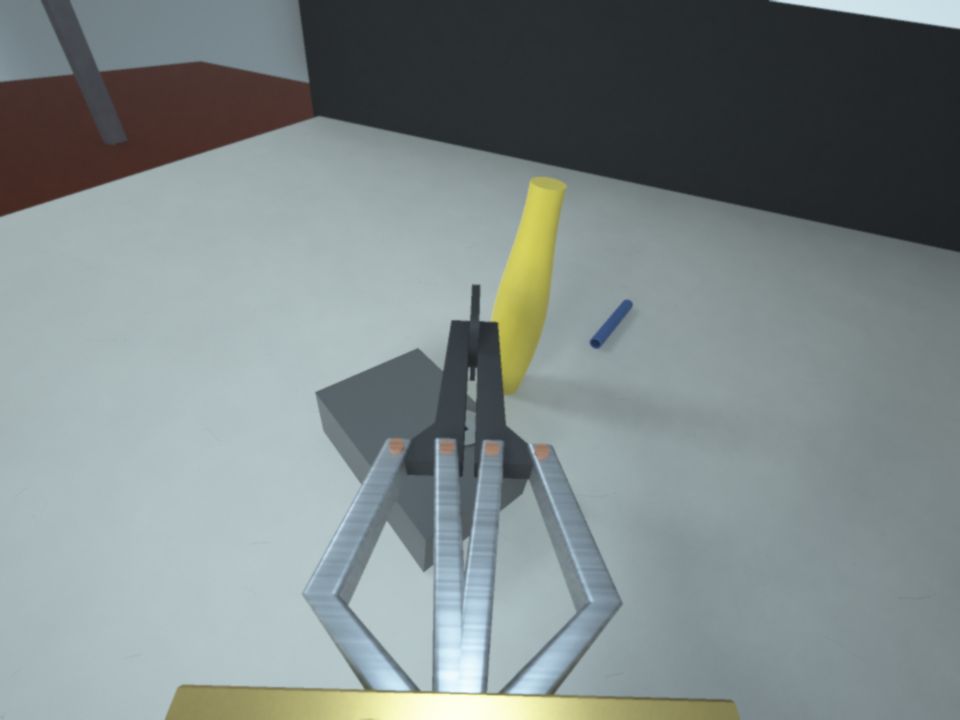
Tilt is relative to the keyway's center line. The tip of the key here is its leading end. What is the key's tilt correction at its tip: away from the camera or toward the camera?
The tip needs 6° toward the camera.
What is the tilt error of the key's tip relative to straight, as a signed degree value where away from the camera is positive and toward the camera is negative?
+6°
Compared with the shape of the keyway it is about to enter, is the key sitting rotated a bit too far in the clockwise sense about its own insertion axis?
Yes
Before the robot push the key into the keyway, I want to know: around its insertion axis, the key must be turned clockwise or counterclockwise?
Counterclockwise
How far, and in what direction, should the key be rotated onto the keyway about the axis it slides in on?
42 degrees counterclockwise
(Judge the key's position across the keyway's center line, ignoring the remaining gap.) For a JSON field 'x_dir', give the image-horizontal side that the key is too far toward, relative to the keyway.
right
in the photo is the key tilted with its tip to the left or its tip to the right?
right
